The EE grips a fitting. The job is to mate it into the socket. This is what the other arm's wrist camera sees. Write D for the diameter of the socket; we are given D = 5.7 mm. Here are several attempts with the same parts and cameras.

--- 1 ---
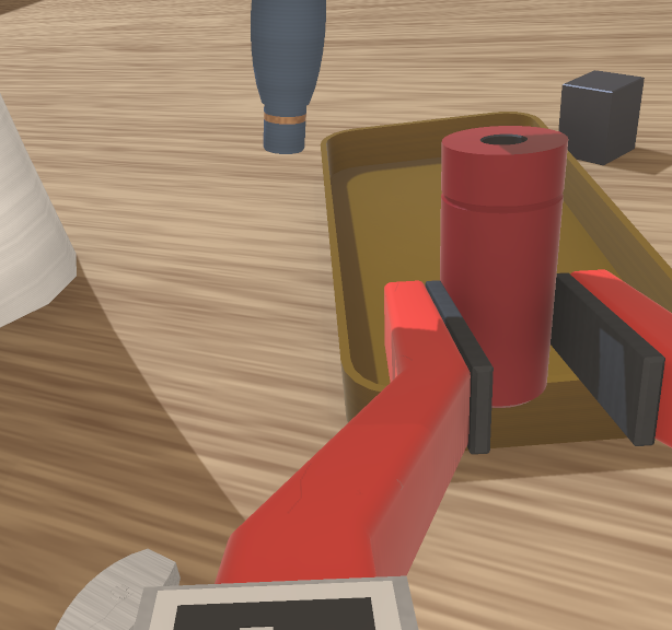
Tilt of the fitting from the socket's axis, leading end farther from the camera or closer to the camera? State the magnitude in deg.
1° farther

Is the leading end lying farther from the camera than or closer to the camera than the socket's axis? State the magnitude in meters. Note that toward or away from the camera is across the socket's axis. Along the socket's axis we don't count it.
0.0113 m closer

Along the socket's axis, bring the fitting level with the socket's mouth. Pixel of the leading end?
[285, 171]

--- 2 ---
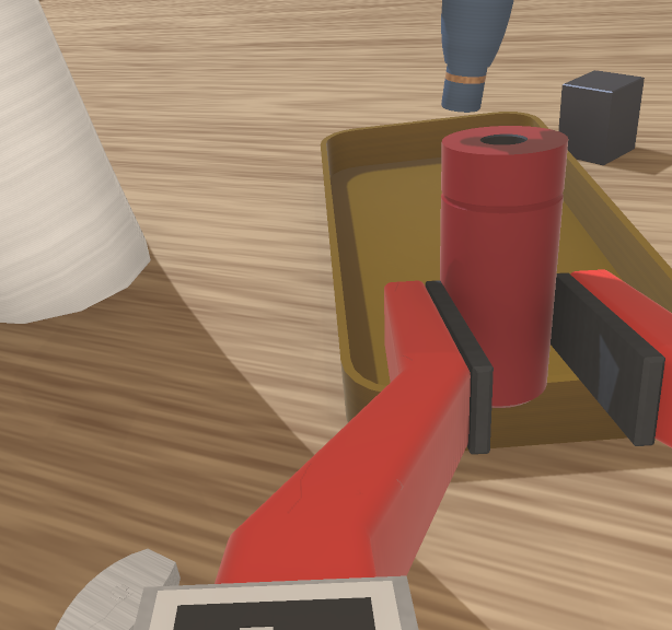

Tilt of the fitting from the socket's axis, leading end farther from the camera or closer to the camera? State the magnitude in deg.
2° farther

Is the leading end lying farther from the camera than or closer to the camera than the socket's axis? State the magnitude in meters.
0.0009 m farther

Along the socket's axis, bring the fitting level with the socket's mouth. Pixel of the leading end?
[459, 138]

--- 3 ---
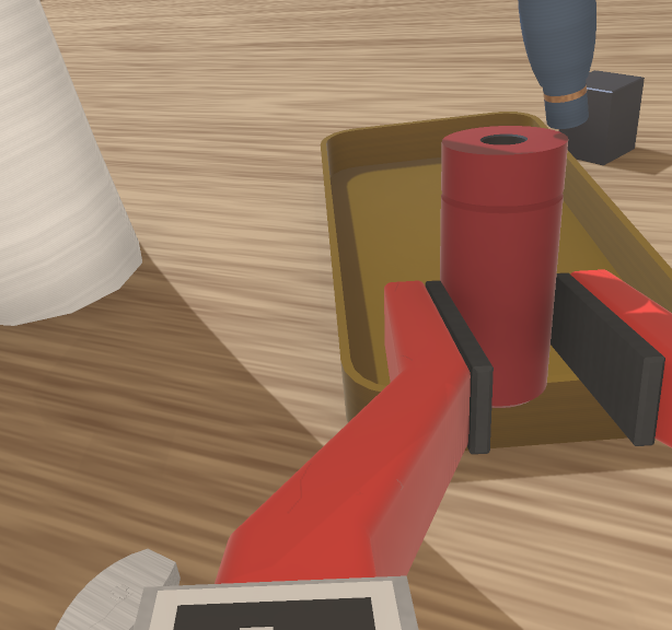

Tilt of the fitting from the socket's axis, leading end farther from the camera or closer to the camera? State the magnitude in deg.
11° farther

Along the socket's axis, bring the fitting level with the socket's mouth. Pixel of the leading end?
[566, 134]

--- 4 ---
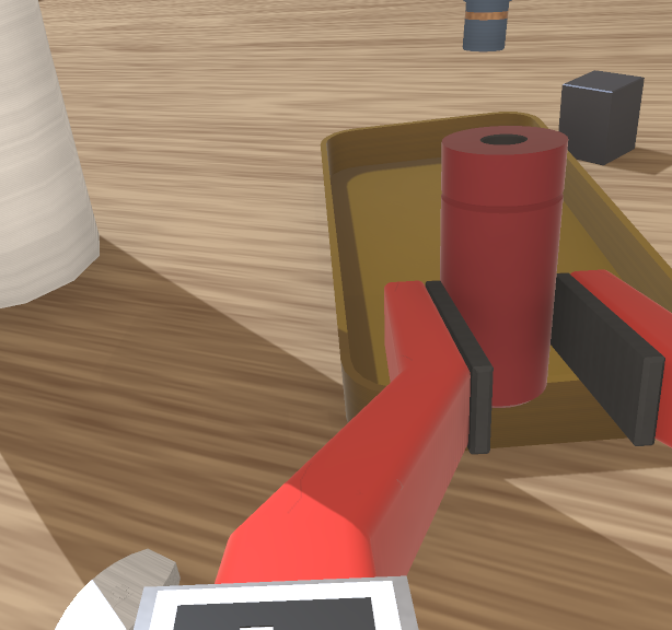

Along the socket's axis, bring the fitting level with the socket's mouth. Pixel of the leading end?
[479, 140]

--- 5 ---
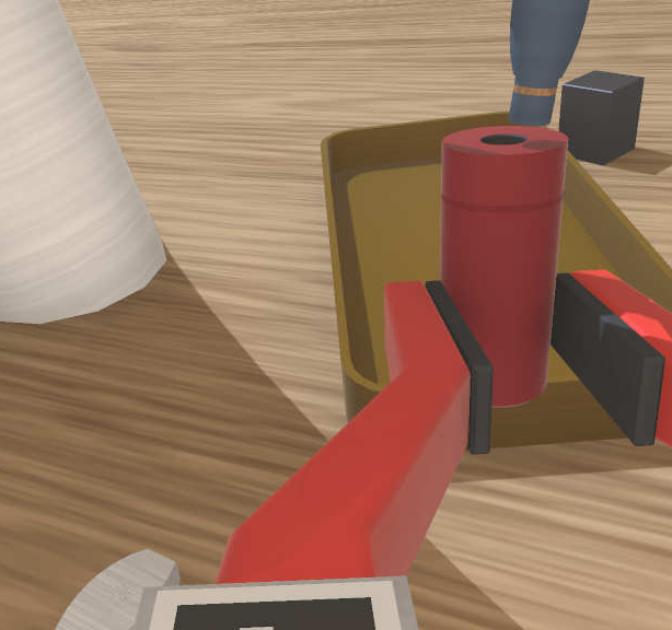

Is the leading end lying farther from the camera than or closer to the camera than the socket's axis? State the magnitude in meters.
0.0024 m closer

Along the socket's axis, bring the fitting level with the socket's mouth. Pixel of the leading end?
[527, 143]

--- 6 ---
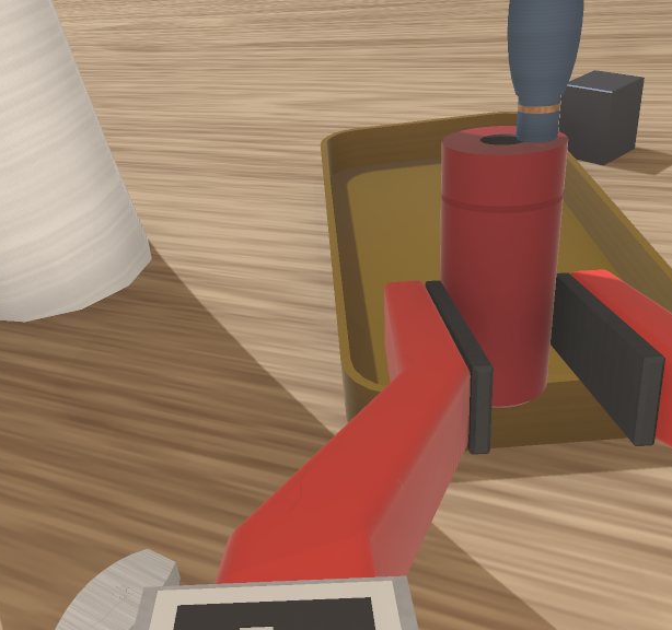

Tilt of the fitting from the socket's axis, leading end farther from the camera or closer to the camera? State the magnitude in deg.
0°

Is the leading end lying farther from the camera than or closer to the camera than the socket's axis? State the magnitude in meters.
0.0001 m closer

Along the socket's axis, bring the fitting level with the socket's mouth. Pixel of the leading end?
[536, 139]

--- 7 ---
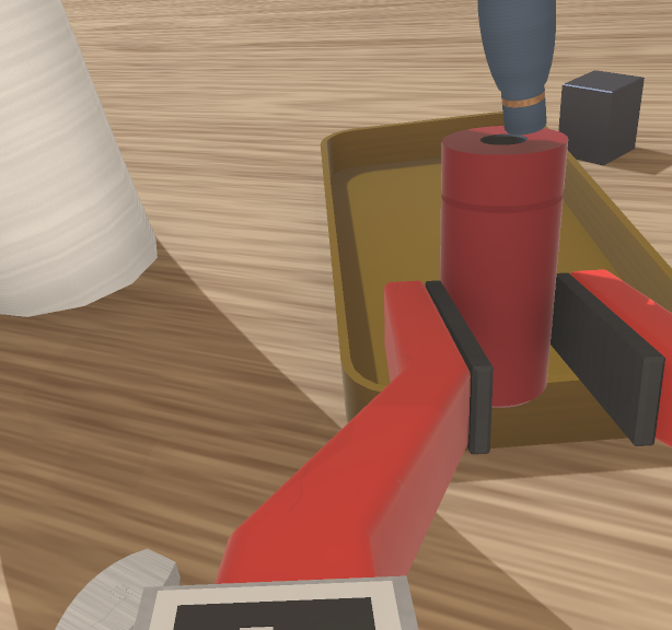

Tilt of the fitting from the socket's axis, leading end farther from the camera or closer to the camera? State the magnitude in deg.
9° farther

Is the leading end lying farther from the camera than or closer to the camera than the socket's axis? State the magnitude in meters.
0.0022 m closer

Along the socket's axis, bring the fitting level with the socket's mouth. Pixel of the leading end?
[524, 143]

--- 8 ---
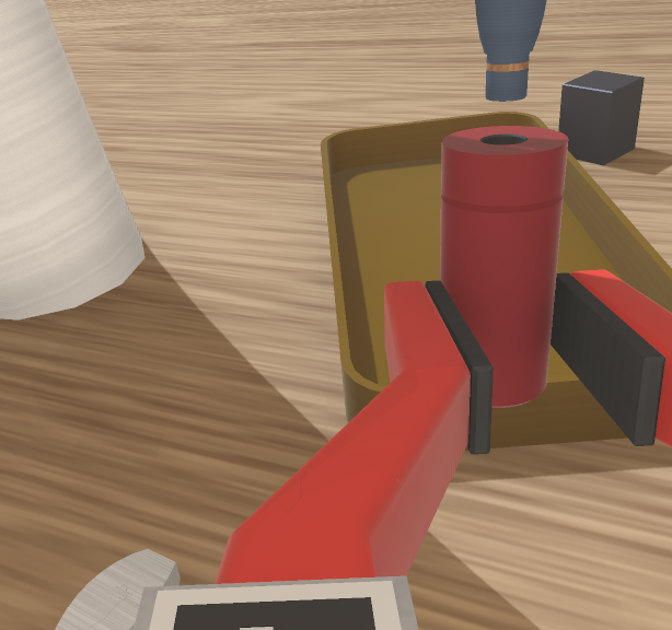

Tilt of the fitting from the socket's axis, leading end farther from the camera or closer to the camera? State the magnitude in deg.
0°

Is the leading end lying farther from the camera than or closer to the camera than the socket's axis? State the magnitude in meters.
0.0000 m

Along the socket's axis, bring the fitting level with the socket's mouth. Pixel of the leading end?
[503, 139]
